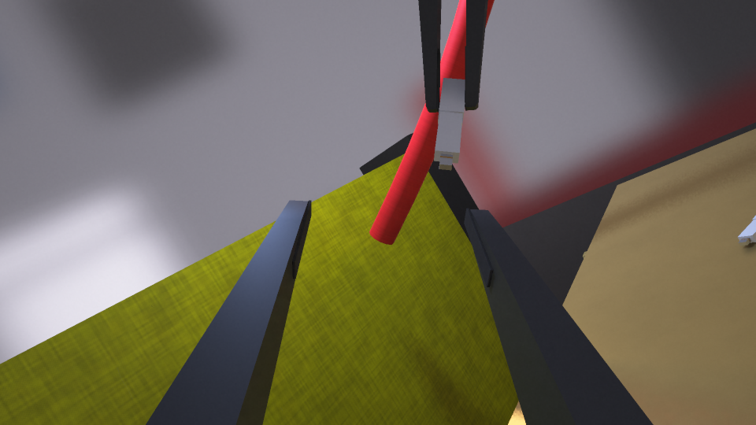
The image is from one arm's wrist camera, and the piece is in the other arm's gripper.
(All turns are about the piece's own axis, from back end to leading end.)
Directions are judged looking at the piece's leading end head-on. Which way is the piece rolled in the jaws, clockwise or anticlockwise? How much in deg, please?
10° clockwise
